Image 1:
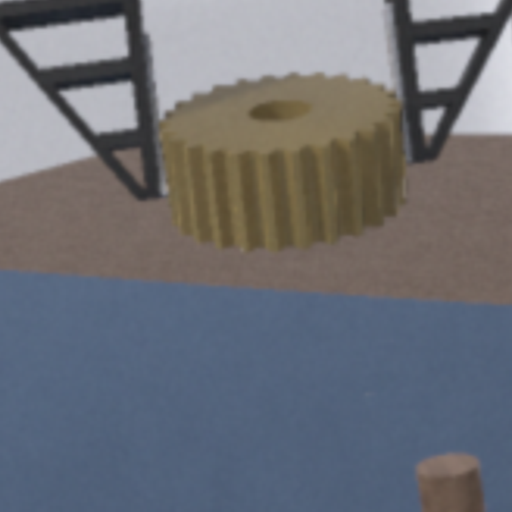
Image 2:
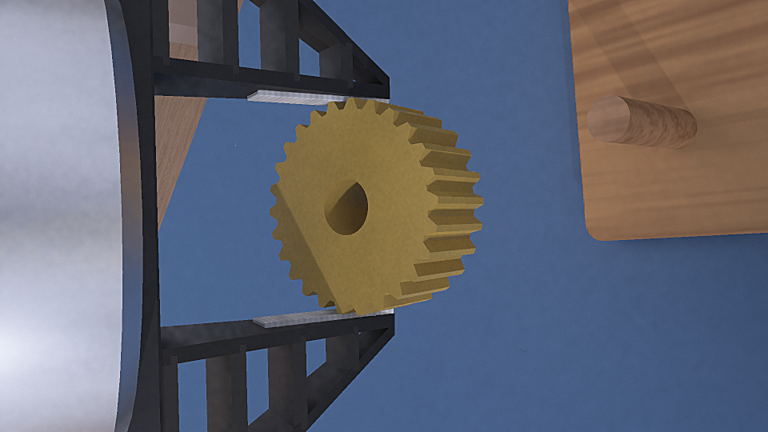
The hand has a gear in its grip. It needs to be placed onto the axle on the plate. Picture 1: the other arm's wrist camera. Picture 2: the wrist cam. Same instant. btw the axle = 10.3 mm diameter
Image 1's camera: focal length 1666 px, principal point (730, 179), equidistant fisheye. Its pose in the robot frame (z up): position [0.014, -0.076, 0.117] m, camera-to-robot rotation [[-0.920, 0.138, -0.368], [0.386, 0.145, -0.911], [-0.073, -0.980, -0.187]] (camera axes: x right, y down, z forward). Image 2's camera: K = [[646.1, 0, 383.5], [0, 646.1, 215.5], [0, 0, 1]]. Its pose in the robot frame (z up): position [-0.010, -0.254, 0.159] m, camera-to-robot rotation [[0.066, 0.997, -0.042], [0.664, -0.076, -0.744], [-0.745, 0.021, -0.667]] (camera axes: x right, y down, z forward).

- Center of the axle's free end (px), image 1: (447, 465)
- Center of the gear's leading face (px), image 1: (288, 203)
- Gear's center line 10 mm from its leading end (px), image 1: (283, 146)
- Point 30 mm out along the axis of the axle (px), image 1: (425, 283)
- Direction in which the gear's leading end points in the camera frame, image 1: [0.00, 0.93, 0.37]
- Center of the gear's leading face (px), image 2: (396, 206)
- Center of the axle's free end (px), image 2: (607, 118)
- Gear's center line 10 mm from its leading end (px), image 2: (366, 206)
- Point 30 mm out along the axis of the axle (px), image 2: (525, 105)
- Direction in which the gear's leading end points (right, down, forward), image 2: [0.59, -0.01, 0.81]
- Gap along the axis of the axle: 4.1 cm
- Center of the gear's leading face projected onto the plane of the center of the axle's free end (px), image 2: (516, 205)
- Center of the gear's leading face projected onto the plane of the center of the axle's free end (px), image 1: (320, 436)

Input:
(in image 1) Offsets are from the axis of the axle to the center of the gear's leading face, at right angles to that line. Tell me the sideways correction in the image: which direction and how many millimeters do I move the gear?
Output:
Right, 20 mm

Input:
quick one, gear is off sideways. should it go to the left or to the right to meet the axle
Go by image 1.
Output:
to the right

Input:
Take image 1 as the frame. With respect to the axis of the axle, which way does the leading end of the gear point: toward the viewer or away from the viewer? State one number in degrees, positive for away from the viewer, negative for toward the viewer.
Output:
12

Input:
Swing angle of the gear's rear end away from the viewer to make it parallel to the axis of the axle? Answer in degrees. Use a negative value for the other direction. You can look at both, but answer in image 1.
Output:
12

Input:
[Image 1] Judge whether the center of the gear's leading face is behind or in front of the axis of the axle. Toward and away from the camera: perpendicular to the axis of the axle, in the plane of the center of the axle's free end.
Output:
Behind
